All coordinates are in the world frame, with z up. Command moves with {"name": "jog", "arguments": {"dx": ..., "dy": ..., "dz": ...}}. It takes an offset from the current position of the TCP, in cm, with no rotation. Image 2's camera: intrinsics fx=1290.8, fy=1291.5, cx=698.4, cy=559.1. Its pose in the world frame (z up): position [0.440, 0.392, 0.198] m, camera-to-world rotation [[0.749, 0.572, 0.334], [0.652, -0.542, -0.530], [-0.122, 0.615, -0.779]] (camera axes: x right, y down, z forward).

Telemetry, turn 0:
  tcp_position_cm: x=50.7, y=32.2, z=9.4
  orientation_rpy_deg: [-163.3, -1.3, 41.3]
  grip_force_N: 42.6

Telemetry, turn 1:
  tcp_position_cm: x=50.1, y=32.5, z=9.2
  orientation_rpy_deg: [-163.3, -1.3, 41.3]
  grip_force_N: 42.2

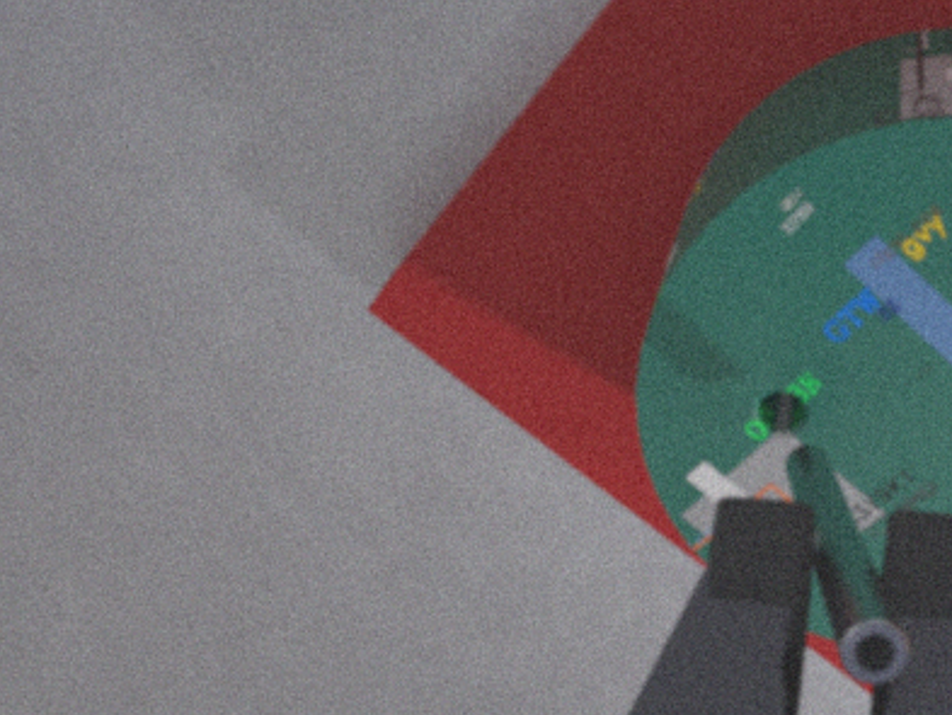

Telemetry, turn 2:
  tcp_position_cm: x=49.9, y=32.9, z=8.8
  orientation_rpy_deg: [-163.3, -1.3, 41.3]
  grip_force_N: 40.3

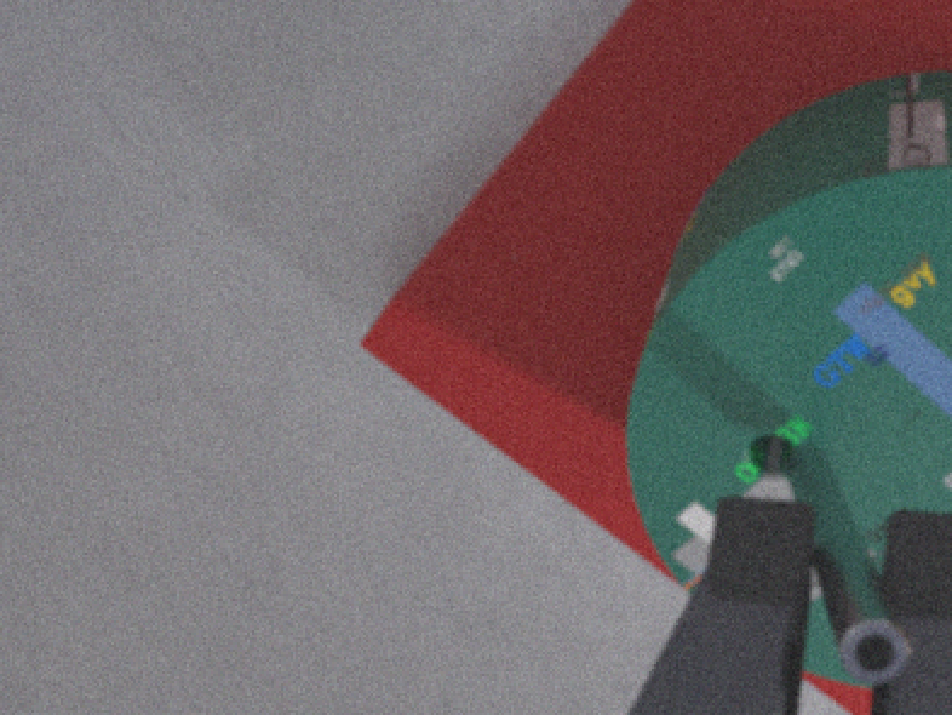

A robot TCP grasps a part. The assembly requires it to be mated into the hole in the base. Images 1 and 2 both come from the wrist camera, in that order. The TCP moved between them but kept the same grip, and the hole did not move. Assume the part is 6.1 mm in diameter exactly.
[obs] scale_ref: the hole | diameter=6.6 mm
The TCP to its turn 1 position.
{"name": "jog", "arguments": {"dx": 0.2, "dy": -0.4, "dz": 0.4}}
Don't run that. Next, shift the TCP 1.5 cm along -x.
{"name": "jog", "arguments": {"dx": -1.5, "dy": 0.0, "dz": 0.0}}
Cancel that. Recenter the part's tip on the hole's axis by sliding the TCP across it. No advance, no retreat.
{"name": "jog", "arguments": {"dx": -0.3, "dy": -0.4, "dz": 0.0}}
